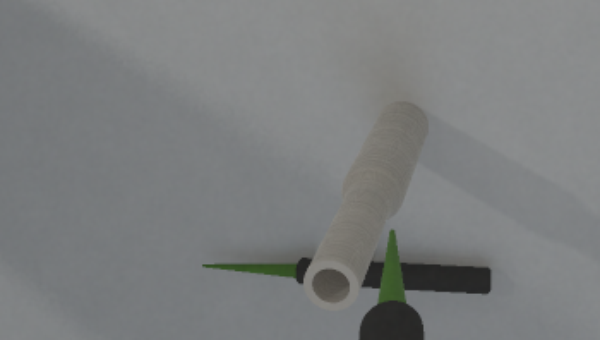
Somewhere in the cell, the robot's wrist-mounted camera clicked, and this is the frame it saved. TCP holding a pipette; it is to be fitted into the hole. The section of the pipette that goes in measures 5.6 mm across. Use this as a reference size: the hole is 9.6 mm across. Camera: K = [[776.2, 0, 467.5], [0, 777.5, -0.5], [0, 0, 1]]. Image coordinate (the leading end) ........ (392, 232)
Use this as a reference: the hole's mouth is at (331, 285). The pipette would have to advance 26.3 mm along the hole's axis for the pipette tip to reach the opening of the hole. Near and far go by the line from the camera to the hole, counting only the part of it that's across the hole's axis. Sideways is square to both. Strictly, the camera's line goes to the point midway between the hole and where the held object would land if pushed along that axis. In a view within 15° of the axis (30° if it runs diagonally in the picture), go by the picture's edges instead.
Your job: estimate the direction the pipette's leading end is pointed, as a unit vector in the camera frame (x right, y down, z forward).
[-0.09, -0.08, 0.99]
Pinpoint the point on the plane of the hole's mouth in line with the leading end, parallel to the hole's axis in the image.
(413, 172)
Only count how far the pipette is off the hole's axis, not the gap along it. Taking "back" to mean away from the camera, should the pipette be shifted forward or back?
back
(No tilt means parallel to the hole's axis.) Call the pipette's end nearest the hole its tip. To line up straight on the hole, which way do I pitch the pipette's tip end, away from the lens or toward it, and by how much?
Toward the lens, 13°
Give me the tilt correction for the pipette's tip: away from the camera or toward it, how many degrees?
Toward the camera, 13°
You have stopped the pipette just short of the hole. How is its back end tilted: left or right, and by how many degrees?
Right, 7°
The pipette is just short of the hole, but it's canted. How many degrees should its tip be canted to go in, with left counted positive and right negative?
-7°
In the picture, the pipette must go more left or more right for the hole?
More left
